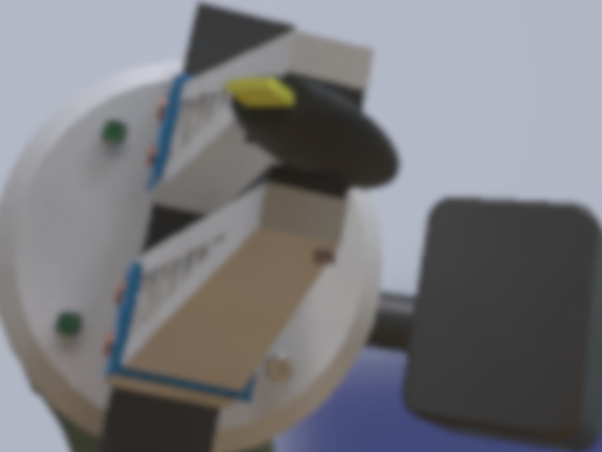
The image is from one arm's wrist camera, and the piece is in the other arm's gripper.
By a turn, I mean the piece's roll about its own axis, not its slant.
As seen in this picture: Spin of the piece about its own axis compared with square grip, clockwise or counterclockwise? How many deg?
counterclockwise, 5.4°
